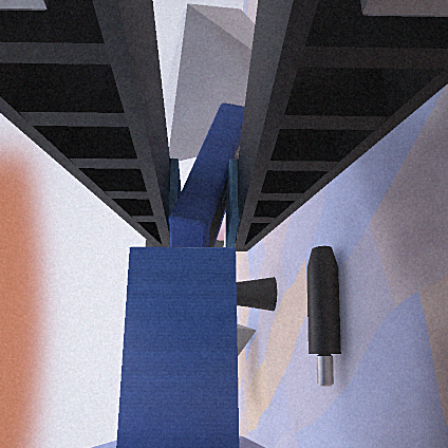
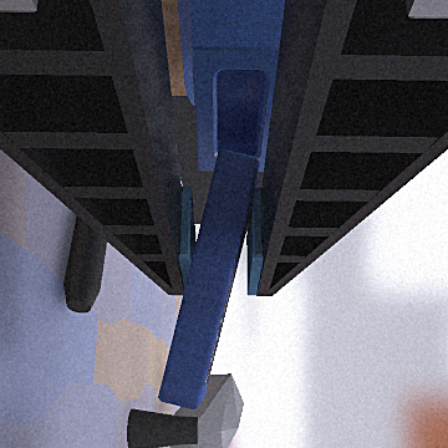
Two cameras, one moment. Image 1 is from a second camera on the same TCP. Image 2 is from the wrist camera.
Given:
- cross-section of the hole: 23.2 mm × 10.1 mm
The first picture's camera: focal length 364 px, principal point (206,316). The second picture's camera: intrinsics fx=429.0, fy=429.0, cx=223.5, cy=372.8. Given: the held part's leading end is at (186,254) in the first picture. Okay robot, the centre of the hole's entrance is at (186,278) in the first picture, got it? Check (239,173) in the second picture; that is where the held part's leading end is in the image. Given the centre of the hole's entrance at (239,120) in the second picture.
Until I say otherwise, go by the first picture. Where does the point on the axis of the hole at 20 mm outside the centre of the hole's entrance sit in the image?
(188,201)

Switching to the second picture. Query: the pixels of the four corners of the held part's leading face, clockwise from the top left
(221,148), (257,157), (253,193), (224,186)

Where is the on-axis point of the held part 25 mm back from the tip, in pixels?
(213,278)

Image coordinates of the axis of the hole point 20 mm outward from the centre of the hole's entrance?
(239,197)

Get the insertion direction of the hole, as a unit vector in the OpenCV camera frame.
[0.01, -0.97, 0.26]

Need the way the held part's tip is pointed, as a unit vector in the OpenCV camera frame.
[0.25, -0.97, -0.06]

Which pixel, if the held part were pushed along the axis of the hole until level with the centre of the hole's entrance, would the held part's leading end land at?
(239,142)

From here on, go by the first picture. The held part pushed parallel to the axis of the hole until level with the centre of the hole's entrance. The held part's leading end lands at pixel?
(186,287)

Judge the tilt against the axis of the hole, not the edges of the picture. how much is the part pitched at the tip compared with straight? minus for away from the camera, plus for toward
+18°

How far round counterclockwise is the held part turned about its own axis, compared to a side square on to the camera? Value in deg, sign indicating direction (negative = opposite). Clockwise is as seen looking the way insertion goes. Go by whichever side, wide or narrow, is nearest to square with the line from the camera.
-14

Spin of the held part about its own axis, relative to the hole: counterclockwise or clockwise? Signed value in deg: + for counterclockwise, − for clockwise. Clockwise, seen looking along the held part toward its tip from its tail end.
0

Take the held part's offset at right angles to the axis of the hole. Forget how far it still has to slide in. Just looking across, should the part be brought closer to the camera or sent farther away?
closer

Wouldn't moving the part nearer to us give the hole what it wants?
Yes
